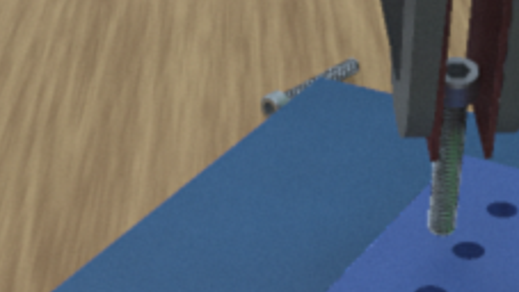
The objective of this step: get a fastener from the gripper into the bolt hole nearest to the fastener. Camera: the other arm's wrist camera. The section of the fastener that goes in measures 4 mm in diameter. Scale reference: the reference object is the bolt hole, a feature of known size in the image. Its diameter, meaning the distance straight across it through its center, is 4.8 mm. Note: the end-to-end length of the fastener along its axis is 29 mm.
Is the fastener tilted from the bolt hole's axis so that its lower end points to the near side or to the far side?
Far side
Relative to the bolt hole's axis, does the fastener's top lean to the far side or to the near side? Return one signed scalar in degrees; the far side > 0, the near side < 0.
-15
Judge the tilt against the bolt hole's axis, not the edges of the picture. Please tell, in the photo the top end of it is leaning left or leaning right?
right
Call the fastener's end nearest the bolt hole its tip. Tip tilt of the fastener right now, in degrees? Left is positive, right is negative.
+2°
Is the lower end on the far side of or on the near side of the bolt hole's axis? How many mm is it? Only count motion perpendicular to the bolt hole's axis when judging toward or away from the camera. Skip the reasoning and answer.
0.4 mm to the far side
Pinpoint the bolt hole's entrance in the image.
[468, 250]
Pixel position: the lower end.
[441, 227]
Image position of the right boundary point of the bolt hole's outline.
[485, 251]
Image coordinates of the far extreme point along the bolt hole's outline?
[468, 241]
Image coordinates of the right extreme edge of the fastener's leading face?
[455, 228]
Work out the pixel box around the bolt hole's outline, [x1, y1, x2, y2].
[451, 241, 485, 259]
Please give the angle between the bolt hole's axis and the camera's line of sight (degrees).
57
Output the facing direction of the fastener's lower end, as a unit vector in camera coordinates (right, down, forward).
[-0.01, 0.72, 0.69]
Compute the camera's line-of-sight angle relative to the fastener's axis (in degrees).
44
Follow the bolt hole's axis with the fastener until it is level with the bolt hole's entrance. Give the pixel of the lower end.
[440, 247]
